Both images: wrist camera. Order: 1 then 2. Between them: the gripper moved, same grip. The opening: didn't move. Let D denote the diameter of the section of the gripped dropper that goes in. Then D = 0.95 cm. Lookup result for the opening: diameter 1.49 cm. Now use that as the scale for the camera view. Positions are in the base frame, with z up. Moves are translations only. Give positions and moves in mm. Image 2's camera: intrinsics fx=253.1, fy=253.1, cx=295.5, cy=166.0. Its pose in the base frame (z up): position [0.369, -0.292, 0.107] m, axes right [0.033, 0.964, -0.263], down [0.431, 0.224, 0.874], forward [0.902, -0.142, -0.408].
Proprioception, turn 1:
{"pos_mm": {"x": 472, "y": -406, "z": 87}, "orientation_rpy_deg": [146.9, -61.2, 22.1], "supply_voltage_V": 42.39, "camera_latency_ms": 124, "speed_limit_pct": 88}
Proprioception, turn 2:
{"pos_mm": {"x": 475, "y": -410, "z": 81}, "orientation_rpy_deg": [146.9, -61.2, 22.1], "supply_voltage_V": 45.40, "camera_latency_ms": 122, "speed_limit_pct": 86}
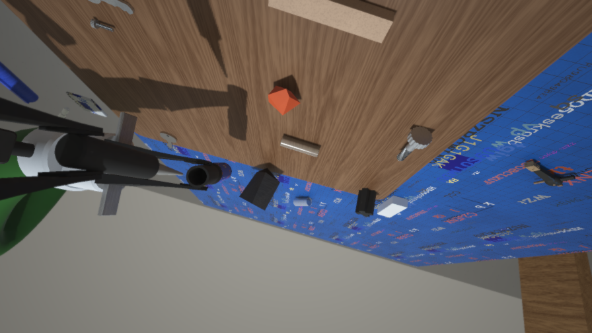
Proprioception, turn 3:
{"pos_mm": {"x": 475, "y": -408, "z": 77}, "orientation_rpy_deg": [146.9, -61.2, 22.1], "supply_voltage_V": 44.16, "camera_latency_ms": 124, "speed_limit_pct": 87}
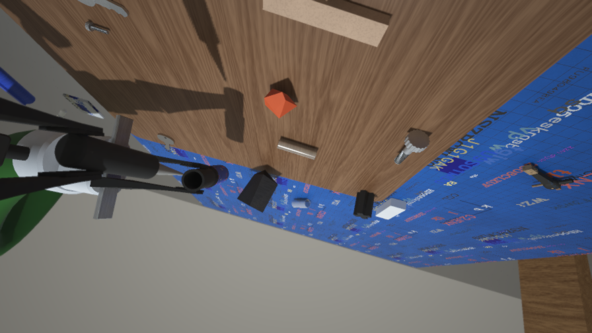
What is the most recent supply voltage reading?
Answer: 44.16 V

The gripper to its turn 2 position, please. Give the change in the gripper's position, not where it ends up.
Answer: {"x": 0, "y": -2, "z": 4}
